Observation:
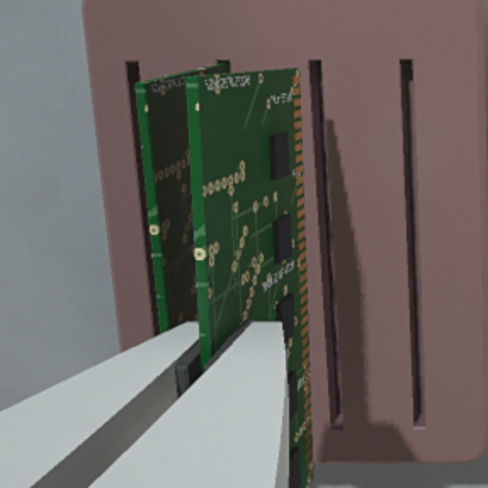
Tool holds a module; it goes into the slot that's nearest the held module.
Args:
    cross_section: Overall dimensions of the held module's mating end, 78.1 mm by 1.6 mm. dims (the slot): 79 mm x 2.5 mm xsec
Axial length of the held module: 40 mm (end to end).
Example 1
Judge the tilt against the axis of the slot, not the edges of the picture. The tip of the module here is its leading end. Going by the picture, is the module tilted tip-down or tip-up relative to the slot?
tip-down
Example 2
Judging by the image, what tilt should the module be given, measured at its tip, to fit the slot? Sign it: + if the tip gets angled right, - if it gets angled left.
-3°
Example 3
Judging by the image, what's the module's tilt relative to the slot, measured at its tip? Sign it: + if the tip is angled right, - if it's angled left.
3°
